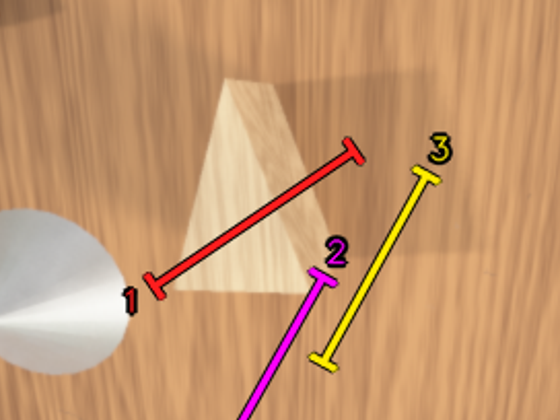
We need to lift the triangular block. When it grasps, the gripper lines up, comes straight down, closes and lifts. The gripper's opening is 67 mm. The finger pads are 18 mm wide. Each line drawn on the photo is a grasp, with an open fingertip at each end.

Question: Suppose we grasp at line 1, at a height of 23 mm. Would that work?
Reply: Yes.
